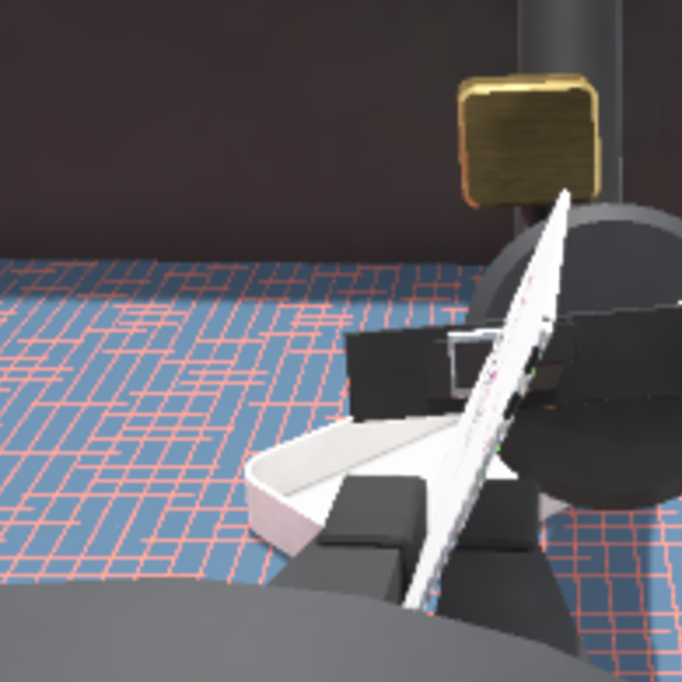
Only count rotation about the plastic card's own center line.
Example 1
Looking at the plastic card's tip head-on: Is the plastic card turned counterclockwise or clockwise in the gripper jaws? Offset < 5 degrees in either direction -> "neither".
Counterclockwise
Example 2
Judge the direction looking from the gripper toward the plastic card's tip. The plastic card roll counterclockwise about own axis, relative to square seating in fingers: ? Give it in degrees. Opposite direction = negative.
-23
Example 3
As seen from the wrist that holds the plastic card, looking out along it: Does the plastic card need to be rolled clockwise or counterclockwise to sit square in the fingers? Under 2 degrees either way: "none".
Counterclockwise
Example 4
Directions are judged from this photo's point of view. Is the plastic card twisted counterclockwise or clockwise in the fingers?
Clockwise
